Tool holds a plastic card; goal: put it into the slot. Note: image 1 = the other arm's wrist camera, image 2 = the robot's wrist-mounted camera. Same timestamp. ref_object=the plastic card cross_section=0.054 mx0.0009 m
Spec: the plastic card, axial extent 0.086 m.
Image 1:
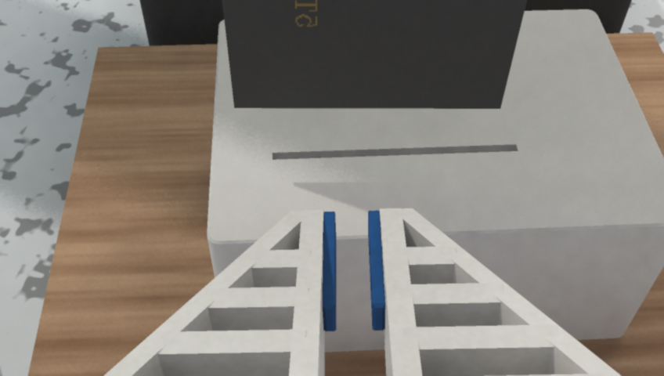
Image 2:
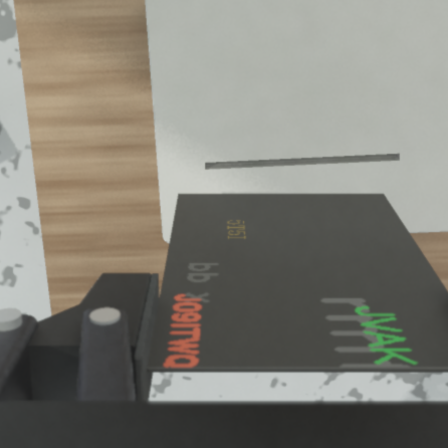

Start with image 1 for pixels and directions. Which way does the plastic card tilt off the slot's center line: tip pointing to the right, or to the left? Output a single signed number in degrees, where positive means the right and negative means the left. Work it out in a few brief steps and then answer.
Tip at (367, 107)
20 mm back along its center line: (373, 27)
If it were straight, that would be at (373, 27)
The difference has a component of 0.0 px to the right
At about 5.45 px/mm, that's 0.0 / 5.45 = 0.0 mm
Its back end leans asin(0.0 / 20) = 0° that way
Final answer: 0
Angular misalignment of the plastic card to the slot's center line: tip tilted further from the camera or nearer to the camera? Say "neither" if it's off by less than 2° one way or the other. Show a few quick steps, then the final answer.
If it were straight, the plastic card would be seen about 47° from end-on
It's seen about 47° from end-on
Its back end leans 47 - 47 = 0°
Final answer: neither
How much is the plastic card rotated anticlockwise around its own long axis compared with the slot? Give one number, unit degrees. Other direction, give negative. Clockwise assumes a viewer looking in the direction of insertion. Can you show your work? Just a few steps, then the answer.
Across its tip, its midline runs from (241, 107) to (493, 107)
Matched to the slot, that would run from (241, 111) to (492, 103)
So it's rolled about 3° clockwise
Final answer: -3
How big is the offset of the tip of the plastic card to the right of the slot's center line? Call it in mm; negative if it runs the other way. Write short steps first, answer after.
Tip at (367, 107), slot at (395, 151)
Gap along the axis ≈ 17.5 mm
Pushed straight in, it lands at (363, 165)
Its miss has a component of 30.5 px to the left
Scale that way ≈ 4.51 px/mm
Offset = 30.5 / 4.51 = 6.8 mm
Final answer: -6.8
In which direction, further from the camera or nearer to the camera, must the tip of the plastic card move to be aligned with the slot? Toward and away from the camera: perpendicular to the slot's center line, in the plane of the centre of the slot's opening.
further
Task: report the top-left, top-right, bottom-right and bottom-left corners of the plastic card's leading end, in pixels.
(241, 105), (492, 106), (493, 109), (241, 108)
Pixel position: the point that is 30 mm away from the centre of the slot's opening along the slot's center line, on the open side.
(407, 45)
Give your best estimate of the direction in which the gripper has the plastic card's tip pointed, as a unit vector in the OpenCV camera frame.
[-0.02, 0.65, 0.76]
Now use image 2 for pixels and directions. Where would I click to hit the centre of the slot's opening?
(302, 161)
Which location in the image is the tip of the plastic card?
(280, 194)
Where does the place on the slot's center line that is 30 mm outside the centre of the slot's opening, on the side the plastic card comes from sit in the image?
(314, 194)
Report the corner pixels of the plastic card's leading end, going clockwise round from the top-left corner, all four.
(183, 193), (378, 193), (378, 196), (183, 196)
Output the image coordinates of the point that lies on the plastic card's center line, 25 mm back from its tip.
(288, 228)
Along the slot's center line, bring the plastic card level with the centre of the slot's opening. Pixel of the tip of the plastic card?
(276, 175)
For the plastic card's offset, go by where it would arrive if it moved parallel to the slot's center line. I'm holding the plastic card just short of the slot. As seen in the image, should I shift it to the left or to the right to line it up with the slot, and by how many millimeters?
To the right, 8.2 mm
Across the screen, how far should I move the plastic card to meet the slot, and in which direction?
8.2 mm to the right
